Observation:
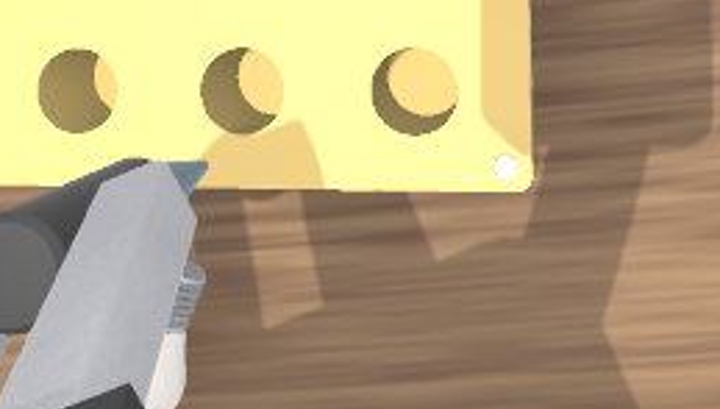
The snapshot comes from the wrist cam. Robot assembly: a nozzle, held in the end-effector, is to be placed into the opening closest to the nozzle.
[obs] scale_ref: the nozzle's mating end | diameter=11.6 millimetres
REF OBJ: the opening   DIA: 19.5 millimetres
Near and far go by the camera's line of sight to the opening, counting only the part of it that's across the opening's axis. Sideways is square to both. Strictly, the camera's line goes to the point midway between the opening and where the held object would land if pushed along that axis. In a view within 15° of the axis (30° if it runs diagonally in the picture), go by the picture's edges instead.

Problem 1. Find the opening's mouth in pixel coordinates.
(242, 91)
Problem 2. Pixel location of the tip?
(202, 166)
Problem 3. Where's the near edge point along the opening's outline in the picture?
(279, 70)
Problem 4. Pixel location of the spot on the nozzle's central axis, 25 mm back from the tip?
(158, 190)
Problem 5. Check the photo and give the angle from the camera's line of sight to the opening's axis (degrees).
15.3
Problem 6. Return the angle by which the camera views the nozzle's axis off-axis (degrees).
18.5
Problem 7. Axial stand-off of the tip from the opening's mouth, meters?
0.0427 m
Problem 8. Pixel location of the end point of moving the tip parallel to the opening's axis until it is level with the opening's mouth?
(256, 132)
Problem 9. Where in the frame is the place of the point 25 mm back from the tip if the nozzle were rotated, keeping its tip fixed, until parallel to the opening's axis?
(159, 193)
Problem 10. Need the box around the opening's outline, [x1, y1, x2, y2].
[200, 47, 284, 134]
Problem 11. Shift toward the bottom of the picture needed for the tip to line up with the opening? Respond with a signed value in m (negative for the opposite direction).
-0.0096
